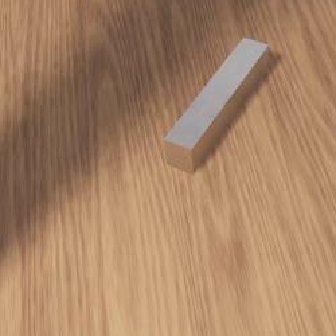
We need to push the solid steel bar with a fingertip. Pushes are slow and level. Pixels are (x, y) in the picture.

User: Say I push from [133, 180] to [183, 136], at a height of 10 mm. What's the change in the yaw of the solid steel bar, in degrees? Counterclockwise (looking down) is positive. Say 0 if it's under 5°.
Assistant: 0
